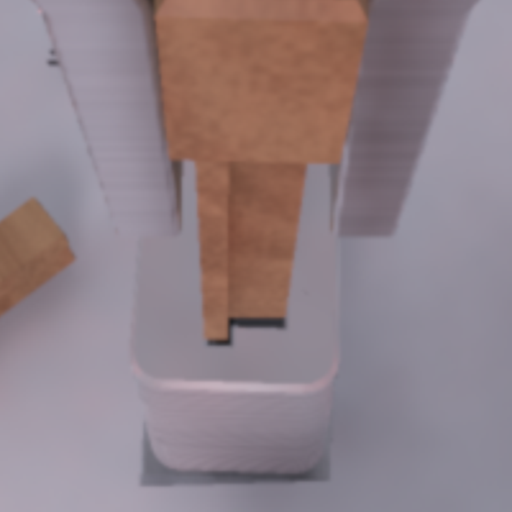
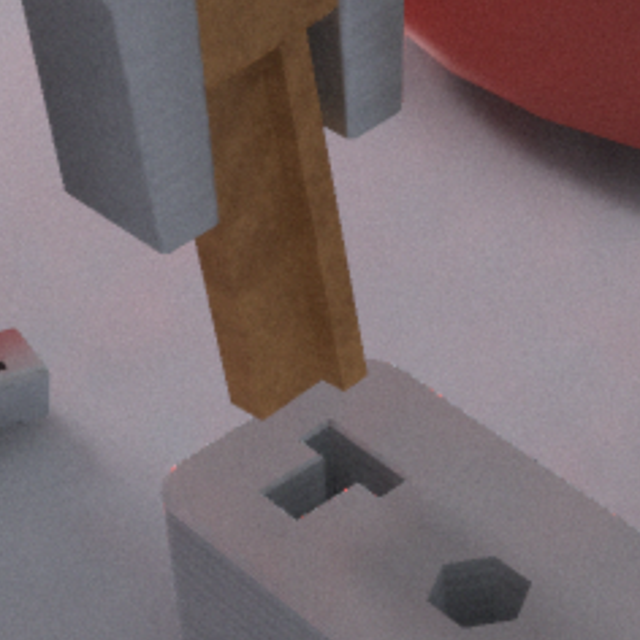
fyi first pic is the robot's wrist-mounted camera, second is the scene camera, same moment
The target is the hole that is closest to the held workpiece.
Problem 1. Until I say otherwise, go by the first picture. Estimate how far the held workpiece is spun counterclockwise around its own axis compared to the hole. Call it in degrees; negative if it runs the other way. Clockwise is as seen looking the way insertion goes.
+2
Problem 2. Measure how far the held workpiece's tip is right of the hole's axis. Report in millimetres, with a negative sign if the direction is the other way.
0
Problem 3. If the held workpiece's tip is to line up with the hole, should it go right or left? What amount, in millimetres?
0 mm
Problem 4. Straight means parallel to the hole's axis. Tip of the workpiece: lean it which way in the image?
Right
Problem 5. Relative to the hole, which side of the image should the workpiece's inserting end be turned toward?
Right
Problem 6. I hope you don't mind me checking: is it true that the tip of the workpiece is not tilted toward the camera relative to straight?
Yes
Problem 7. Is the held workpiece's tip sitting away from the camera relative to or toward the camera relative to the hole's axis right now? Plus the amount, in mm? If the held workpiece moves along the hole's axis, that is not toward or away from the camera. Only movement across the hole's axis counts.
5 mm toward
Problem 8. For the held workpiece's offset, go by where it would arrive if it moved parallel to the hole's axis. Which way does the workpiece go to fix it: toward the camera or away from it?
Away from the camera, 5 mm.
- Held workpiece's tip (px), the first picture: x=244, y=302
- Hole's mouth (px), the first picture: x=247, y=310
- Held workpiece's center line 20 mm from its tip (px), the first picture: x=248, y=219
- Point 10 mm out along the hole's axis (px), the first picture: x=246, y=269
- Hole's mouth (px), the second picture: x=324, y=476
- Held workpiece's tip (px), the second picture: x=288, y=386
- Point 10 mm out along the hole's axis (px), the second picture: x=318, y=402
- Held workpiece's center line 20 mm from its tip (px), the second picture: x=255, y=221
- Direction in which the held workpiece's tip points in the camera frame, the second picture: [0.23, 0.74, 0.63]
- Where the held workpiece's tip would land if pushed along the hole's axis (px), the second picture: x=294, y=454
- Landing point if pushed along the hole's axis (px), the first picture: x=245, y=338
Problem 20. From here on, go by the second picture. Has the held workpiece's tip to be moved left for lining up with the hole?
No
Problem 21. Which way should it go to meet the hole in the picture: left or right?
Right
